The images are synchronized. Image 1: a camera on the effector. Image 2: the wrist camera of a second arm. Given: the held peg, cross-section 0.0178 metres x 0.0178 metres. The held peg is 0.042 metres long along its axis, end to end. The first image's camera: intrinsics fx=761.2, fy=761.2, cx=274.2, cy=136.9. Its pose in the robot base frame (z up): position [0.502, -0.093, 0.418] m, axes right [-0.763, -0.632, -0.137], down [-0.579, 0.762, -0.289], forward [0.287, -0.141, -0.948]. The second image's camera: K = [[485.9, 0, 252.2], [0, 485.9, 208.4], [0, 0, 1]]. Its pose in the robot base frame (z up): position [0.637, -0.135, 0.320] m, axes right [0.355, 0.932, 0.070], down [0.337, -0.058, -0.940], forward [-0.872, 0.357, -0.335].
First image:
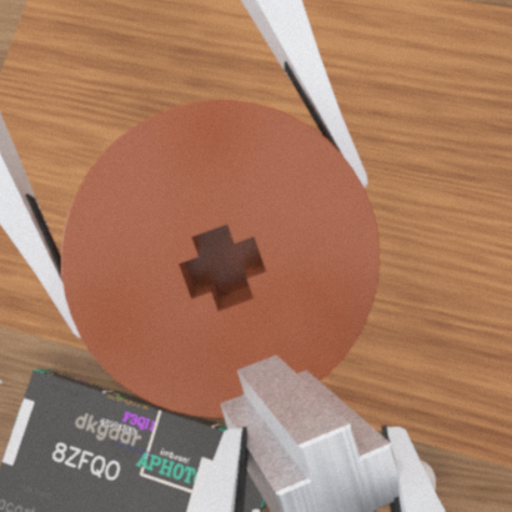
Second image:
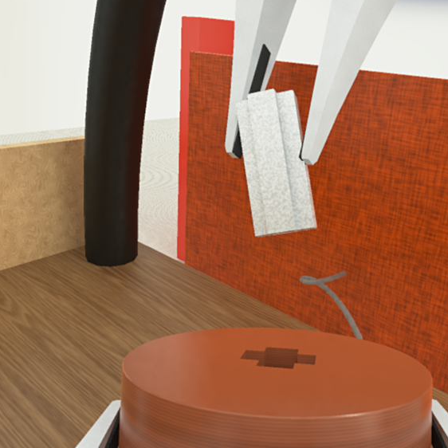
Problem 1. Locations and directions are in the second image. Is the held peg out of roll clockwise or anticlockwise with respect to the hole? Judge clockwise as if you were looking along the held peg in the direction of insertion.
Clockwise

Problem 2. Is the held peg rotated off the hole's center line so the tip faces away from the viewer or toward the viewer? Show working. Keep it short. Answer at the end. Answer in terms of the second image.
Tip at [286, 232]
30 mm back along its center line: [271, 136]
If it were straight, that would be at [289, 134]
The difference has a component of 0.5 px away from the viewer
At about 0.61 px/mm, that's 0.5 / 0.61 = 0.8 mm
Its back end leans asin(0.8 / 30) = 2° that way, so its tip points toward the viewer
So: Toward

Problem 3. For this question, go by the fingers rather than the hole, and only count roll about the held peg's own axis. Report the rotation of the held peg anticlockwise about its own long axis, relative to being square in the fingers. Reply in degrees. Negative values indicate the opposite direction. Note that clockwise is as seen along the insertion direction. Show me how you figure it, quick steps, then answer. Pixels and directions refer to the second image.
Across its tip, its midline runs from [258, 237] to [315, 228]
Square in the fingers, that would run from [260, 236] to [314, 228]
So it's rolled about 15° anticlockwise
So: 15

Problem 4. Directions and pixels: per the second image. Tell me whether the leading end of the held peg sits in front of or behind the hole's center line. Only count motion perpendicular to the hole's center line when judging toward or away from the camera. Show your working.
Tip at [286, 232], hole at [278, 357]
Gap along the axis ≈ 31.3 mm
Pushed straight in, it lands at [283, 337]
Its miss has a component of 20.1 px away from the viewer
Scale that way ≈ 0.89 px/mm
Offset = 20.1 / 0.89 = 22.6 mm
So: Behind

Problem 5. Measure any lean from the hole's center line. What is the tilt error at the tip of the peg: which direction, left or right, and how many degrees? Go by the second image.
Right, 10°

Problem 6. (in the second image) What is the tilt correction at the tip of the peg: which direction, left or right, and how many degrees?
Left, 10°

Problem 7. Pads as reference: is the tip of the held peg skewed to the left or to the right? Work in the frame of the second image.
Right

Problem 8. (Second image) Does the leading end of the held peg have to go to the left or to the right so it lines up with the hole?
Left

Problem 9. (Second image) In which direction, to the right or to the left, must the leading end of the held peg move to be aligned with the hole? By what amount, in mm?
Left, 1.1 mm

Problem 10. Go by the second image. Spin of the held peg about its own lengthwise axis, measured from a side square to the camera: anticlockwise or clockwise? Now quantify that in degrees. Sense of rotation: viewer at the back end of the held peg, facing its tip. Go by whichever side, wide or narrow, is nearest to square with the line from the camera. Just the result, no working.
Clockwise, 9 degrees
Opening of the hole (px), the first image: [222, 267]
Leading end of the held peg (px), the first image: [269, 405]
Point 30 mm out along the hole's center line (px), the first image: [224, 296]
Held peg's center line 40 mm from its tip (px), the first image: [339, 490]
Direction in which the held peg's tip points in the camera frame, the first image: [-0.25, 0.04, 0.97]
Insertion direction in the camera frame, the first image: [-0.08, -0.01, 1.00]
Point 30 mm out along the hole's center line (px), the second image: [282, 238]
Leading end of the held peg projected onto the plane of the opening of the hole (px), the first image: [259, 357]

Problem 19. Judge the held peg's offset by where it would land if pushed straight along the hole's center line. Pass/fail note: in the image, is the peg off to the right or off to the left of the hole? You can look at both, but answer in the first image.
Off to the right

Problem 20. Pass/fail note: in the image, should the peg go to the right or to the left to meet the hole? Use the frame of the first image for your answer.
To the left
